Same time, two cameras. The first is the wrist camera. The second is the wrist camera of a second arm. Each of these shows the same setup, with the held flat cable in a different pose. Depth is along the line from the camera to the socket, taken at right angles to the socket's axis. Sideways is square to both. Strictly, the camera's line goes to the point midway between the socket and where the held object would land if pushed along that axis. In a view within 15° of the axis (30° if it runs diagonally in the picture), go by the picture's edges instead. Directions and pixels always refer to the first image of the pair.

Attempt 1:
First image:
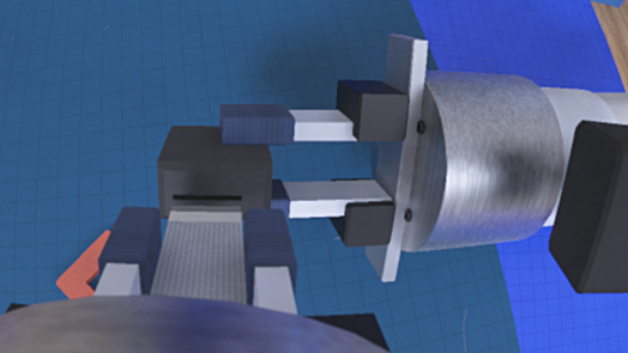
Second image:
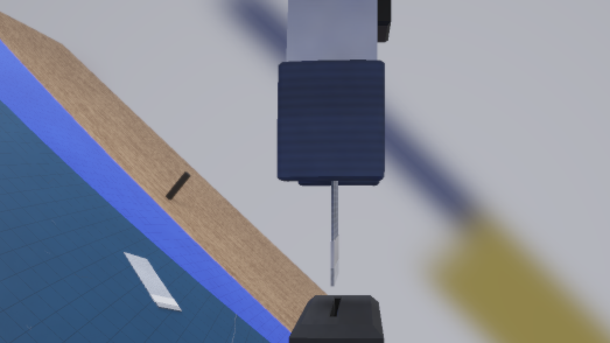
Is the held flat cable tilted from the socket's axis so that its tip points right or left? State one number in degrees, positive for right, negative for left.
0
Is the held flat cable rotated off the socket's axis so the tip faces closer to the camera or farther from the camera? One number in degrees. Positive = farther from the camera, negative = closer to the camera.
0
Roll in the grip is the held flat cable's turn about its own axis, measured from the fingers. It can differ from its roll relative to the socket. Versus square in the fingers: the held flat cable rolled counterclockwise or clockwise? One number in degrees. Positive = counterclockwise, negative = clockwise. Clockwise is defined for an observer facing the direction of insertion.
0
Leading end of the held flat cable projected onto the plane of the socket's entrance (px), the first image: (207, 198)
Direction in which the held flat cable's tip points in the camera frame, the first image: [-0.01, -0.28, 0.96]

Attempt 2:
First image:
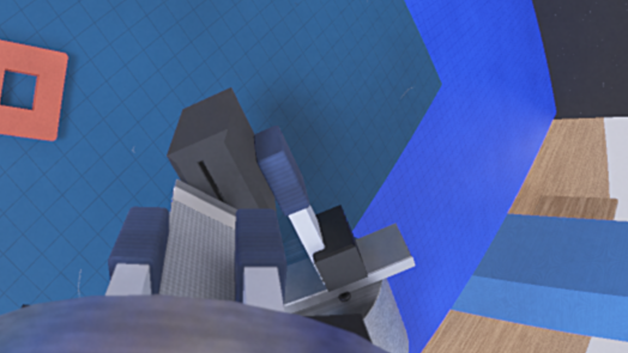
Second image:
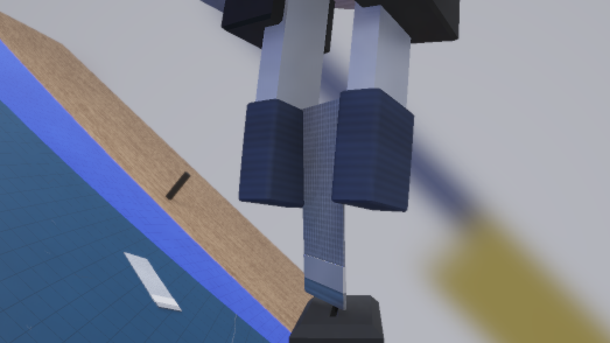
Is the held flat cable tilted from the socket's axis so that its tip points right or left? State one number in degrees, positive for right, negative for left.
-2
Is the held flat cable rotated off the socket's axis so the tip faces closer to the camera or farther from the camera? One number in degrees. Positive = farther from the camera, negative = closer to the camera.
-4
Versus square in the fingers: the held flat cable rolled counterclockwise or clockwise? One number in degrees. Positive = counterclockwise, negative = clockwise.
-31
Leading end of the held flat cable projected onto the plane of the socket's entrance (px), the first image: (207, 193)
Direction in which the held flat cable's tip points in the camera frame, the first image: [0.00, -0.44, 0.90]

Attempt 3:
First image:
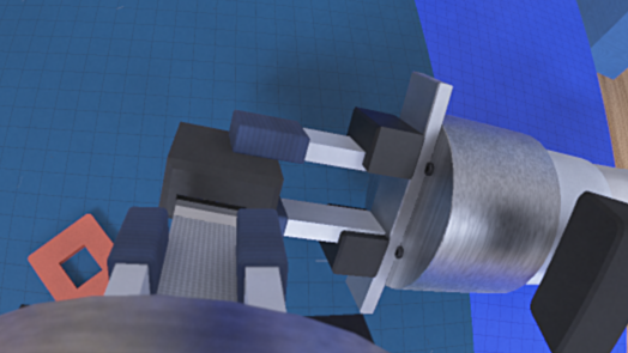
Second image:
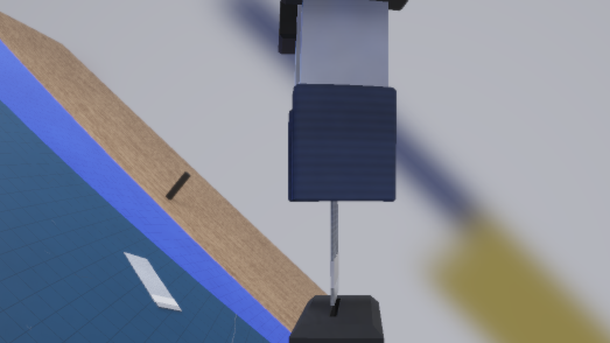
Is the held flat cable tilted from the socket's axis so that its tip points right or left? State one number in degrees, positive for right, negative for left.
0
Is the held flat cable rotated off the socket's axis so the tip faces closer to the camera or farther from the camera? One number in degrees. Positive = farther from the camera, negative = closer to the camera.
0
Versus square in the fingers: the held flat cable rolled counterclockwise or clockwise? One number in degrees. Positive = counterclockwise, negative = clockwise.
-11
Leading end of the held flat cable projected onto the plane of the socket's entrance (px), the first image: (211, 204)
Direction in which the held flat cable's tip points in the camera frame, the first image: [-0.01, -0.29, 0.96]

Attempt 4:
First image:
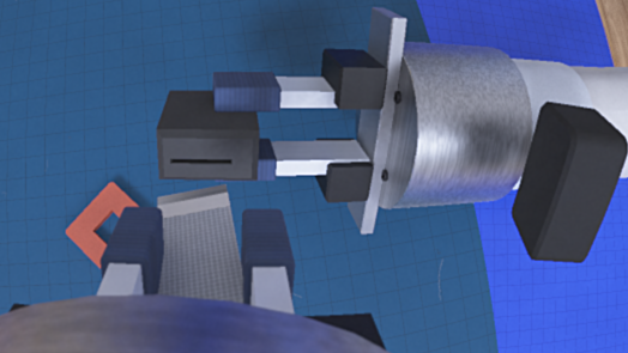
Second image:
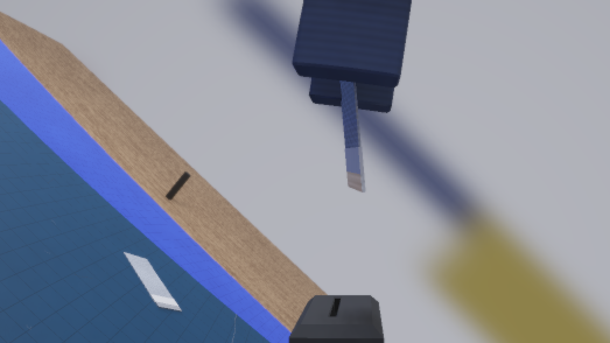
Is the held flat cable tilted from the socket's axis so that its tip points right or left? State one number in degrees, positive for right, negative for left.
-7
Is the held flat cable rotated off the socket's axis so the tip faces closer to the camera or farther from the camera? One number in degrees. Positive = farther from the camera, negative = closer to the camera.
-4
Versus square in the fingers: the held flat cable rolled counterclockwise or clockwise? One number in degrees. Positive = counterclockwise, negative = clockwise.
10
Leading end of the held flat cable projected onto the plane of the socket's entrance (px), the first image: (197, 148)
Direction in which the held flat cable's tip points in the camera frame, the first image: [-0.12, -0.49, 0.86]

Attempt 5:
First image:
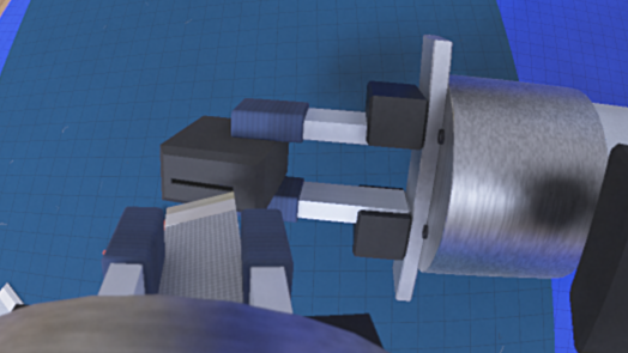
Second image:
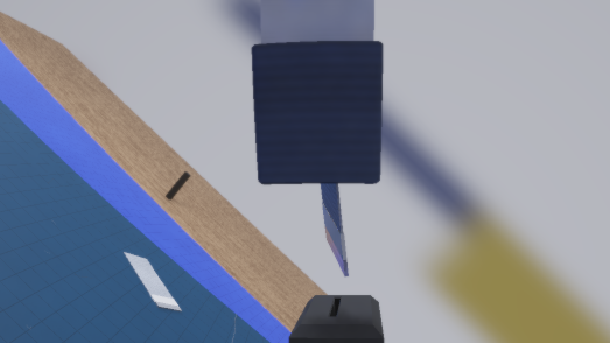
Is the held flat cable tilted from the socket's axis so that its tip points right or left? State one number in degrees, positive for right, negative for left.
-19
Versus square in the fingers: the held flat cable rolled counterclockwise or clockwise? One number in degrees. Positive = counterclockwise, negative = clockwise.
15
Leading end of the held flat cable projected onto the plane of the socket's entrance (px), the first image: (214, 185)
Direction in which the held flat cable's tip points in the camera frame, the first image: [-0.06, -0.37, 0.93]

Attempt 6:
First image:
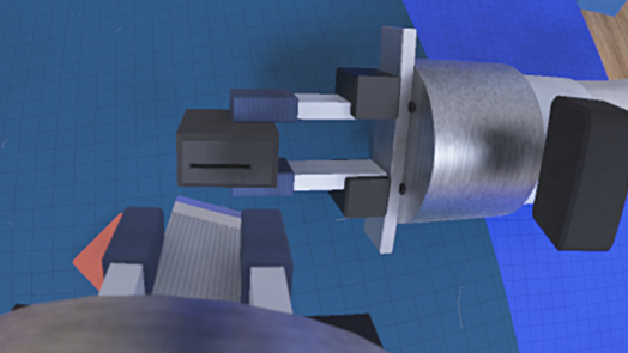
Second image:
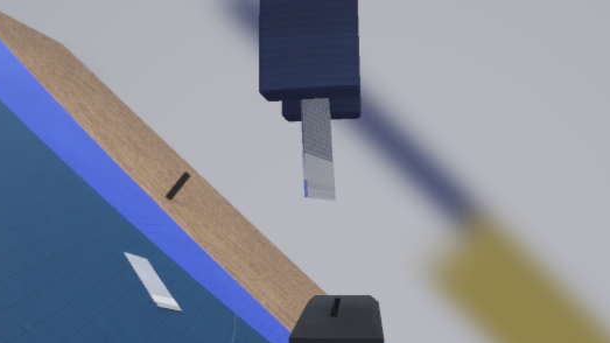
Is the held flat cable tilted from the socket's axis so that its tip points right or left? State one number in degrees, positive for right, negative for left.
3
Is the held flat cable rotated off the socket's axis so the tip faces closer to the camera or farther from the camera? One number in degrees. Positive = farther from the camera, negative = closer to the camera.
-4
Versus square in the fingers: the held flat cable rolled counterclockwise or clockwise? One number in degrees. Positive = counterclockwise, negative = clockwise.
-14
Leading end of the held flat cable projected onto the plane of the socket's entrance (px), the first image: (213, 175)
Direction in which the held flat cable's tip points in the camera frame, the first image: [0.04, -0.31, 0.95]
